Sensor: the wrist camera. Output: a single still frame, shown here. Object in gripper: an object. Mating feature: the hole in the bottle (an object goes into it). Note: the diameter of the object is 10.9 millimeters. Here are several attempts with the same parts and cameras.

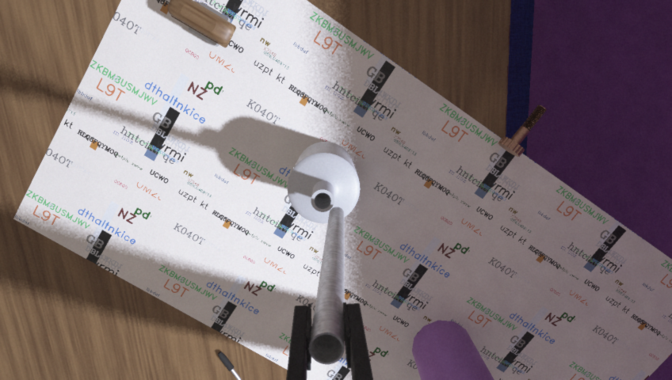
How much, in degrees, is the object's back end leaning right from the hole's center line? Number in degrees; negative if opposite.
-2
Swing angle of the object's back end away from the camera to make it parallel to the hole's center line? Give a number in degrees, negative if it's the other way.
2
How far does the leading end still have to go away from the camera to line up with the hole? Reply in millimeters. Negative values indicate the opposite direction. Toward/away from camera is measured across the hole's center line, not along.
-9.2

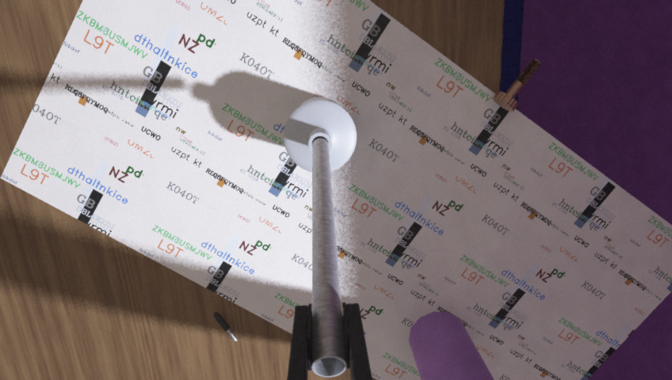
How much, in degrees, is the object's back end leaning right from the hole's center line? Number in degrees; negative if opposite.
1
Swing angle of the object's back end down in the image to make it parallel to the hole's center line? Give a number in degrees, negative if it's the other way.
-17
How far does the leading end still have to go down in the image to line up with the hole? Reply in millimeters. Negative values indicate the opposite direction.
1.6

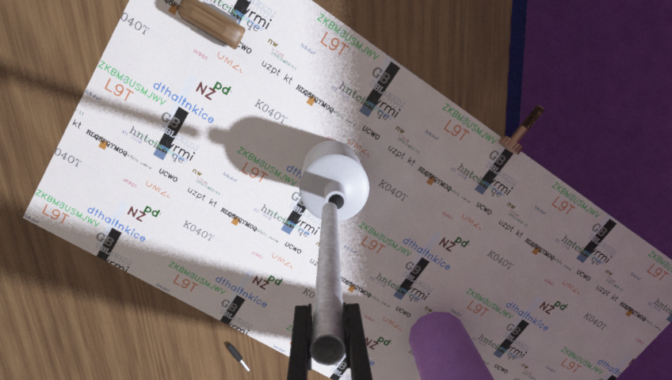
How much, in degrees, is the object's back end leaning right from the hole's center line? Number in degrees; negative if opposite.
-1
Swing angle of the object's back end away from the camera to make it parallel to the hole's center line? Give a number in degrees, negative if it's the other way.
3
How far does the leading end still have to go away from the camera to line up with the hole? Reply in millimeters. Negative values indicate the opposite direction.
-1.3

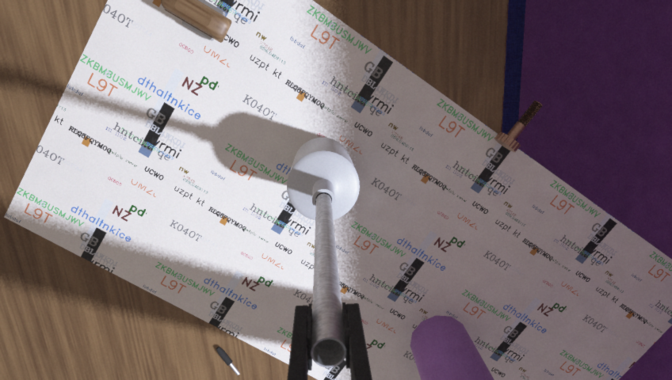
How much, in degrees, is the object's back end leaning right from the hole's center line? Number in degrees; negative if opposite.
0
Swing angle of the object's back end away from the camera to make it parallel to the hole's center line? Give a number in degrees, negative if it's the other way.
0
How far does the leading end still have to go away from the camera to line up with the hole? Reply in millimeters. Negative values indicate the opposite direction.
0.0

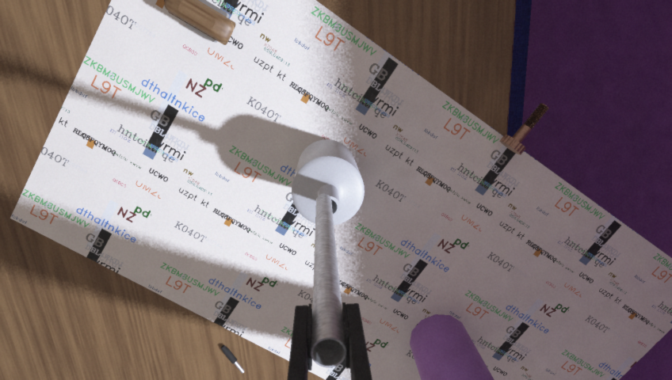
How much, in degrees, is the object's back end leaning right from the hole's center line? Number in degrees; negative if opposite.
0
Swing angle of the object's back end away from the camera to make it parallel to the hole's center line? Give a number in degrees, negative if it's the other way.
1
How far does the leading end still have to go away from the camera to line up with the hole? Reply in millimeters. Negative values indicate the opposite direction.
4.9

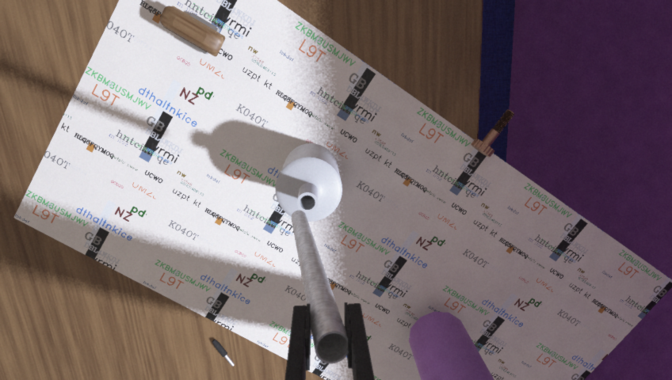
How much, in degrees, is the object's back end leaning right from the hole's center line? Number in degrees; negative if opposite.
6
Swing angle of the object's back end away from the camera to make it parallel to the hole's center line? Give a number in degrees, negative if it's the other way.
6
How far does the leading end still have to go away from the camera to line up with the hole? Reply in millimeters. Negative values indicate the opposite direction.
-2.6

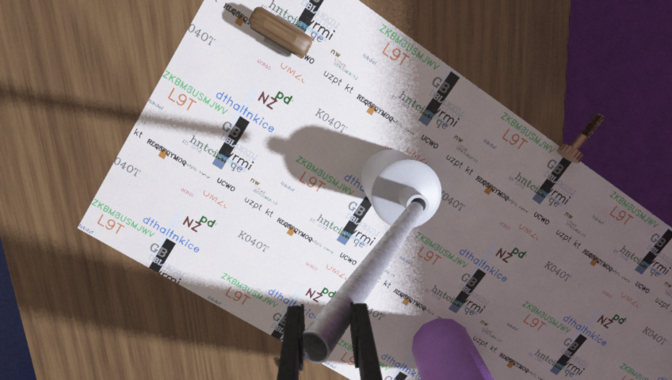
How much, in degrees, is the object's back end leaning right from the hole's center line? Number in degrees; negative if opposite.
-25
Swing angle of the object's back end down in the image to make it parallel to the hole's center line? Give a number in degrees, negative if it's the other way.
-2
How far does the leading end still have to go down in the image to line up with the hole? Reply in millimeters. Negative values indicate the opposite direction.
2.3

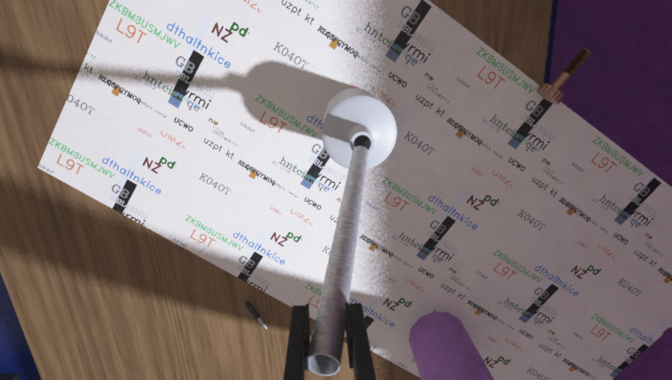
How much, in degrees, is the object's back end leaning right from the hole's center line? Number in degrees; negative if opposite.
-7
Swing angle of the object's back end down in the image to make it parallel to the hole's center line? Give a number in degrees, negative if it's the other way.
-11
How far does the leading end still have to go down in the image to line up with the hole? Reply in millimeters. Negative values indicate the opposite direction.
-4.7
